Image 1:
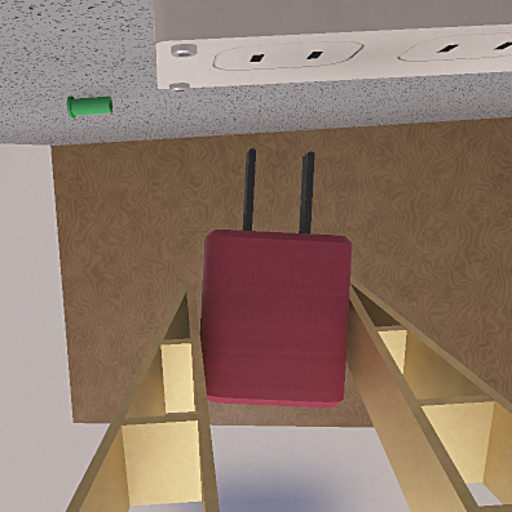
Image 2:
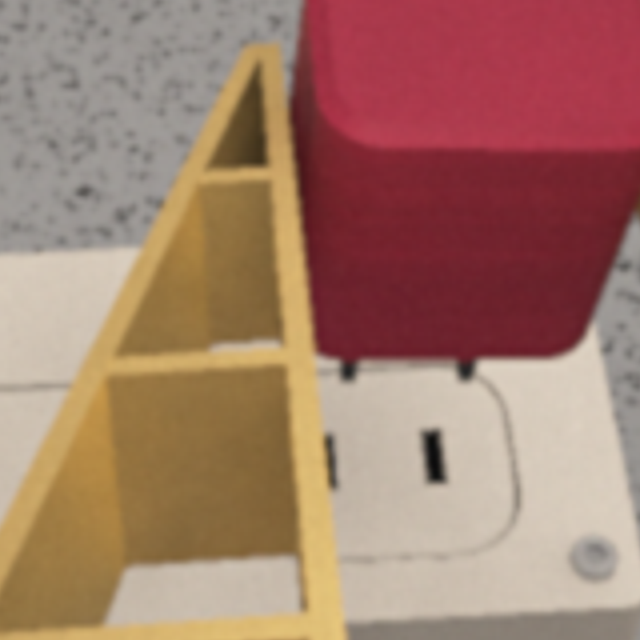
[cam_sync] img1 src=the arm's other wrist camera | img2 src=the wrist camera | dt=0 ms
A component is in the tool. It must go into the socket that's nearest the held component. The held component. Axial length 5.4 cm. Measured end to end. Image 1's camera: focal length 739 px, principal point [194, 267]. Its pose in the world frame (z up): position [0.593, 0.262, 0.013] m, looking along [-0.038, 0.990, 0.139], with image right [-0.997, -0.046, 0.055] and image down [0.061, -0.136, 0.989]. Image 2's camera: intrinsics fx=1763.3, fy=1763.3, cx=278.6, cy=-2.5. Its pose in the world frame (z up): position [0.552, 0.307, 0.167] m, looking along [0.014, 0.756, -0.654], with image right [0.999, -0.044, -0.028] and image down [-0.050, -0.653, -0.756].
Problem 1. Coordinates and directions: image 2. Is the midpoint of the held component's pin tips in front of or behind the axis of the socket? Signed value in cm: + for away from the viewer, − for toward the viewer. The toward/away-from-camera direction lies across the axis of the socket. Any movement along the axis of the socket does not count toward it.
0.0
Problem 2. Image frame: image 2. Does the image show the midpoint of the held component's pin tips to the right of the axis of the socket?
Yes
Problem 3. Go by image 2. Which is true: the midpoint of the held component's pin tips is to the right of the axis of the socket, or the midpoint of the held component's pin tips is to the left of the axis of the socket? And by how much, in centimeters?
Right, 0.2 cm
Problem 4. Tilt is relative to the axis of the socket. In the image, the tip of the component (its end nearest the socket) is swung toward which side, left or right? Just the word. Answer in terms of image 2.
left
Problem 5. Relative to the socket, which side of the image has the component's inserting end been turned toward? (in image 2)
Left
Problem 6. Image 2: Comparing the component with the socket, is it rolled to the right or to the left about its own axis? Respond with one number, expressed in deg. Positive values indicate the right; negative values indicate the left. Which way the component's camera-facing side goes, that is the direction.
1
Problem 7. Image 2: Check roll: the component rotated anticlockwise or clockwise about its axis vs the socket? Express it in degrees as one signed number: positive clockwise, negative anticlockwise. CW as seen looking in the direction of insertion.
-1
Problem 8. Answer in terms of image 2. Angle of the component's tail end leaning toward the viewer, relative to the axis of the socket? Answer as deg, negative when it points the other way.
2
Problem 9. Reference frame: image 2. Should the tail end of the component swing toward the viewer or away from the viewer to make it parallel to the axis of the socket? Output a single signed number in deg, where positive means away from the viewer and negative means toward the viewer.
2
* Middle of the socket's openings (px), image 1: [285, 56]
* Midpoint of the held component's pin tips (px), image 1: [280, 151]
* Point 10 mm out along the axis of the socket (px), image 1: [288, 103]
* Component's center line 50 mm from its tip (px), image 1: [268, 377]
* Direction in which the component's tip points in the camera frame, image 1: [0.05, -1.00, -0.02]
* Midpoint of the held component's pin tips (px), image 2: [403, 358]
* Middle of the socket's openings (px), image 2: [379, 459]
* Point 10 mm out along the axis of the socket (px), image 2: [380, 413]
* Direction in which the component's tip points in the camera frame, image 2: [-0.09, 0.68, 0.73]
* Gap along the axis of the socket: 2.0 cm
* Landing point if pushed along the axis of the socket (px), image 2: [398, 456]
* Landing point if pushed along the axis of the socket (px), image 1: [275, 57]
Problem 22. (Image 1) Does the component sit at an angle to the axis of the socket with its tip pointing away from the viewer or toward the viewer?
Away
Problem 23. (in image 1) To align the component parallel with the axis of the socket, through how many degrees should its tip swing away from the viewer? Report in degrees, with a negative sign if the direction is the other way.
-3
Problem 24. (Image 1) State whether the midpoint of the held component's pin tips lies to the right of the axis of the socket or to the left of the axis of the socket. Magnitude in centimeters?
Left, 0.2 cm
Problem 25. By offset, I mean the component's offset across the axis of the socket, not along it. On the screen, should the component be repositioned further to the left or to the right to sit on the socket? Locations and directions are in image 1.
It should be repositioned further to the right.
